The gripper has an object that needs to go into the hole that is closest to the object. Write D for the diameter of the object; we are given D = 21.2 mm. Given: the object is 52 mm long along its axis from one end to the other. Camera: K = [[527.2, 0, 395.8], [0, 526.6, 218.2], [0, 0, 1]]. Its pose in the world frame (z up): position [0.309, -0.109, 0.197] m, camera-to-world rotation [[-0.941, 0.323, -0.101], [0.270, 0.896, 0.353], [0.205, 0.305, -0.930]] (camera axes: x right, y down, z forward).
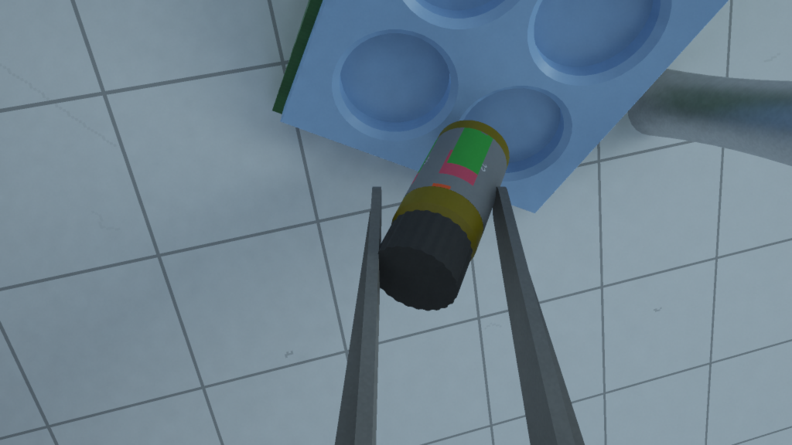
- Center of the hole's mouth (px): x=512, y=137
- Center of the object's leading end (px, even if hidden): x=473, y=148
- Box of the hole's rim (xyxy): [460, 91, 565, 176]
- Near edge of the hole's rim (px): x=504, y=94
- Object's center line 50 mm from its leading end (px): x=416, y=273
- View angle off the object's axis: 37°
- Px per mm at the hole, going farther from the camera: 2.7
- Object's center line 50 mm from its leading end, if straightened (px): x=497, y=289
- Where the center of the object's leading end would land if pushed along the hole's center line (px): x=471, y=135
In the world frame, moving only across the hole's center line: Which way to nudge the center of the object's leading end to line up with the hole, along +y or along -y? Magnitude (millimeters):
+y, 3.8 mm
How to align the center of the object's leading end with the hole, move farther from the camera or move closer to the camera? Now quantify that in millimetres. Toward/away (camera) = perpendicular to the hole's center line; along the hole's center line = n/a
Farther, 4.1 mm
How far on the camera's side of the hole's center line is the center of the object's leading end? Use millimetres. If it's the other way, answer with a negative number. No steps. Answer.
4.1
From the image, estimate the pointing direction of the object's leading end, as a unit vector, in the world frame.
[-0.61, -0.24, -0.76]
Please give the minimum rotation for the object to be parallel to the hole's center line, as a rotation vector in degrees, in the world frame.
[-5, -18, 10]
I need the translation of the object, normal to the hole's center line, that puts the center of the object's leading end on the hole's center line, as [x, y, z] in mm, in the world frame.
[-11.2, 3.8, 2.2]
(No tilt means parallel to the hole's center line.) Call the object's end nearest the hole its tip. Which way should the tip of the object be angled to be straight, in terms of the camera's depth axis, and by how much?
Toward the camera, 8°
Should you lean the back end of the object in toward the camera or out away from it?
away
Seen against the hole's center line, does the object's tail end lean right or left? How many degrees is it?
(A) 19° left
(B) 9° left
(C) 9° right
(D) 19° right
A
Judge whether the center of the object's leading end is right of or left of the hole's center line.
Left
